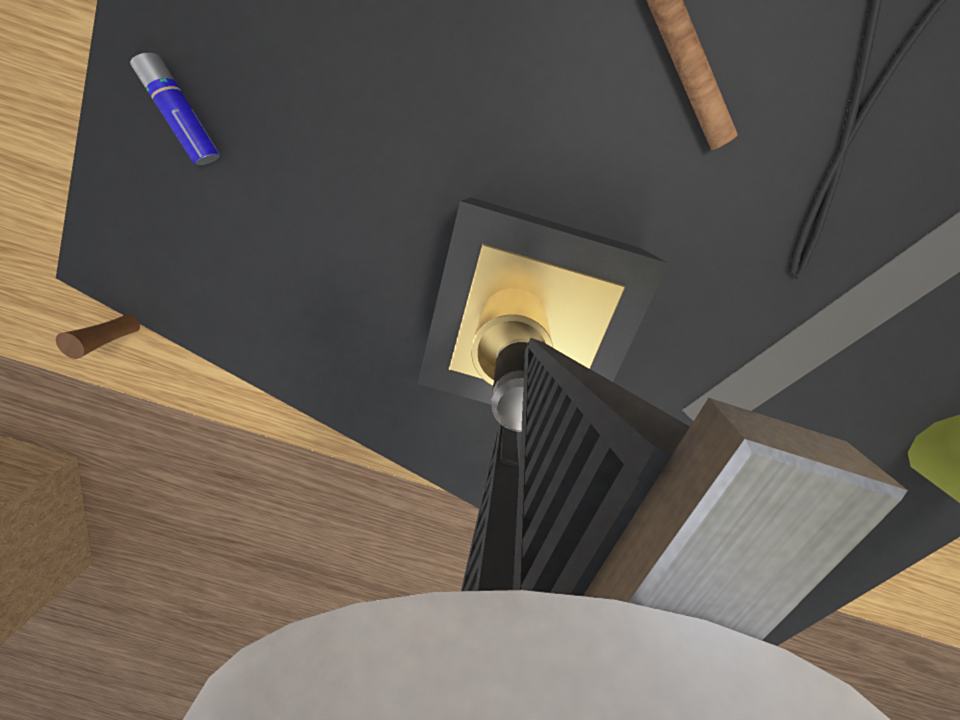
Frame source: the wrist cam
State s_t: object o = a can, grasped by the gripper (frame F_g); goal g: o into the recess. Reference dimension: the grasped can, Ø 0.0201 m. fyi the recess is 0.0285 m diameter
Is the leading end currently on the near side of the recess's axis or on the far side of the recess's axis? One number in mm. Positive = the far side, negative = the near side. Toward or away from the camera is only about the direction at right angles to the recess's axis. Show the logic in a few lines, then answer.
Leading end at (521, 359), recess at (512, 354)
Gap along the axis ≈ 2.2 mm
Pushed straight in, it lands at (521, 357)
Its miss has a component of 3.3 px to the far side
Scale that way ≈ 2.26 px/mm
Offset = 3.3 / 2.26 = 1.5 mm
Answer: 1.5

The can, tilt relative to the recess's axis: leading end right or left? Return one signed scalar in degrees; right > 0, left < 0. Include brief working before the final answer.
Leading end at (521, 359)
30 mm back along its center line: (522, 396)
If it were straight, that would be at (521, 396)
The difference has a component of 0.5 px right
At about 3.0 px/mm, that's 0.5 / 3.0 = 0.2 mm
Its rear end leans asin(0.2 / 30) = 0° that way
Answer: 0

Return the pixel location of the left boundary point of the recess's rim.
(477, 354)

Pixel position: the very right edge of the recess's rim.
(547, 354)

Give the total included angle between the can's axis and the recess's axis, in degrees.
1
